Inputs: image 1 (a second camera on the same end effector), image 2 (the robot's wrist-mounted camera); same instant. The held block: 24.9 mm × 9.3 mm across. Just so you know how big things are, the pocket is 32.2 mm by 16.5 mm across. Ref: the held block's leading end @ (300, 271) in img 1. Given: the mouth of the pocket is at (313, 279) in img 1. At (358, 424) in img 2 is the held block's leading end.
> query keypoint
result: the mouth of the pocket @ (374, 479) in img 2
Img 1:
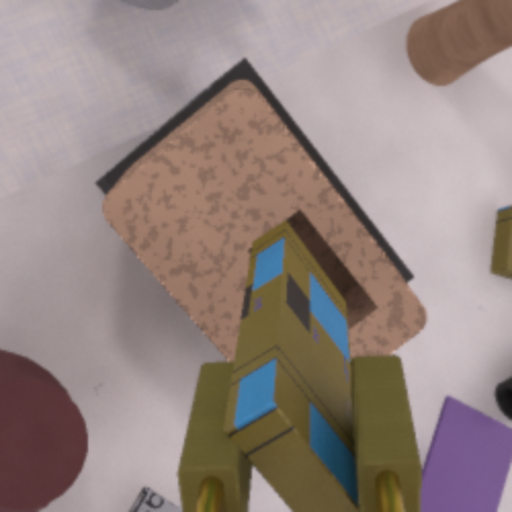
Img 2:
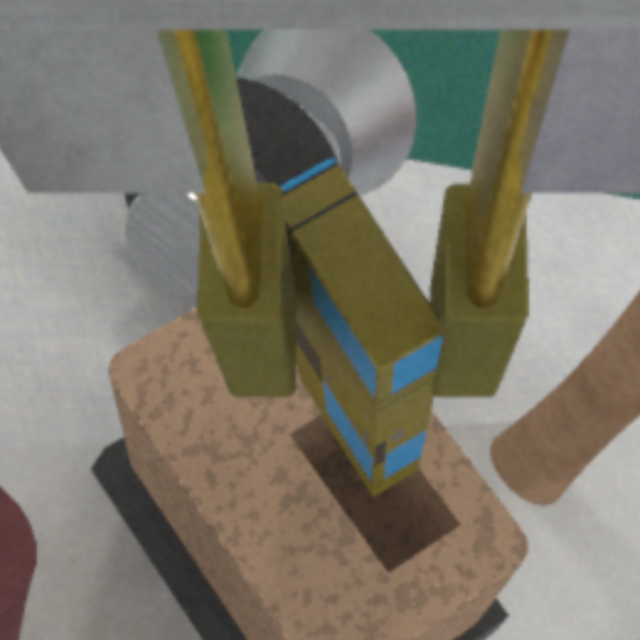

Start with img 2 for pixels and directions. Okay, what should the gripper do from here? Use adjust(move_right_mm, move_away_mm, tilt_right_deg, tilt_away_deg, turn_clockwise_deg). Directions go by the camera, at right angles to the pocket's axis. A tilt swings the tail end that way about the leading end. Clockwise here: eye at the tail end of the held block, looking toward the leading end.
adjust(5.2, -4.4, 3, 10, -3)
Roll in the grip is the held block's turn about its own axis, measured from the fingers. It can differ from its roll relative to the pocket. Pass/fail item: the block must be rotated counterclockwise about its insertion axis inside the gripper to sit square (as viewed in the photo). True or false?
False
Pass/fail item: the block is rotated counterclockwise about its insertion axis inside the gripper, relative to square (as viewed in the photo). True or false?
True
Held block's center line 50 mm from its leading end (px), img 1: (297, 376)
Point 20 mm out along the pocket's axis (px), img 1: (321, 301)
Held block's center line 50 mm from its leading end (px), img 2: (357, 341)
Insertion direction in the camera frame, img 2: [-0.09, 0.37, 0.93]
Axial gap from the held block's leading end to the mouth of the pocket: 13.1 mm
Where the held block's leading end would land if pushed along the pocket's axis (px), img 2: (352, 450)
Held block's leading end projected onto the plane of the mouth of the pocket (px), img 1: (296, 259)
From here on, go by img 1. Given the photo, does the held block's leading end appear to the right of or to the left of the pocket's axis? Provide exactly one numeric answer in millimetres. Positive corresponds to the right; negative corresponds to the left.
-4.4
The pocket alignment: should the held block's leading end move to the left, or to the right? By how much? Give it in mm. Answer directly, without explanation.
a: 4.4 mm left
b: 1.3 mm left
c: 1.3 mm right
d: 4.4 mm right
d
